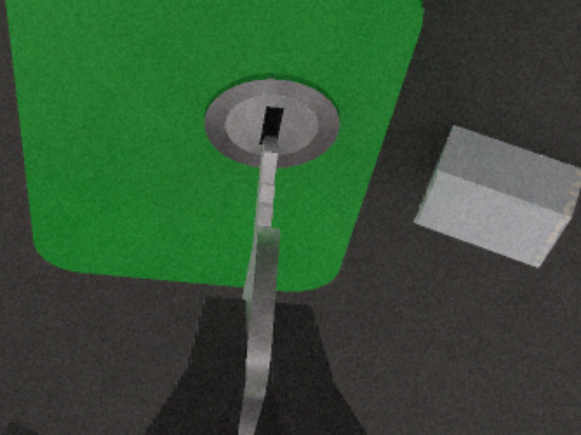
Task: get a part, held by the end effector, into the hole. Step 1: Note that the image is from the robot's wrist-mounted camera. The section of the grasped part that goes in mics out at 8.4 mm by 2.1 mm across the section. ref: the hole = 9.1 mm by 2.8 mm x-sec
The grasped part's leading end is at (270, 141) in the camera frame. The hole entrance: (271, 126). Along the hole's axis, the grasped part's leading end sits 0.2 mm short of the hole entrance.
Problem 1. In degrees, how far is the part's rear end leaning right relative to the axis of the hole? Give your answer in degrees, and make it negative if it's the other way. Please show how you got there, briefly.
Tip at (270, 141)
30 mm back along its center line: (256, 305)
If it were straight, that would be at (262, 303)
The difference has a component of 6.6 px left
At about 6.91 px/mm, that's 6.6 / 6.91 = 1.0 mm
Its rear end leans asin(1.0 / 30) = 2° that way, so its tip points right
Answer: -2

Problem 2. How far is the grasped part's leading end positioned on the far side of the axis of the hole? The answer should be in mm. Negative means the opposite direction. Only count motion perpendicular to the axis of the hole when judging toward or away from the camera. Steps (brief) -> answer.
Tip at (270, 141), hole at (271, 126)
Gap along the axis ≈ 0.2 mm
Pushed straight in, it lands at (270, 140)
Its miss has a component of 13.9 px farther from the camera
Scale that way ≈ 4.17 px/mm
Offset = 13.9 / 4.17 = 3.3 mm
Answer: +3.3

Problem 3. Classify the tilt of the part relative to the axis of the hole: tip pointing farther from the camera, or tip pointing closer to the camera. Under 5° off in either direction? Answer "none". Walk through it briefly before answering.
Tip at (270, 141)
30 mm back along its center line: (256, 305)
If it were straight, that would be at (262, 303)
The difference has a component of 2.4 px farther from the camera
At about 3.55 px/mm, that's 2.4 / 3.55 = 0.7 mm
Its rear end leans asin(0.7 / 30) = 1° that way, so its tip points closer to the camera
Answer: none
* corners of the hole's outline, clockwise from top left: (266, 106), (284, 107), (276, 145), (259, 144)
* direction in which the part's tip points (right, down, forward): [0.12, -0.89, 0.45]
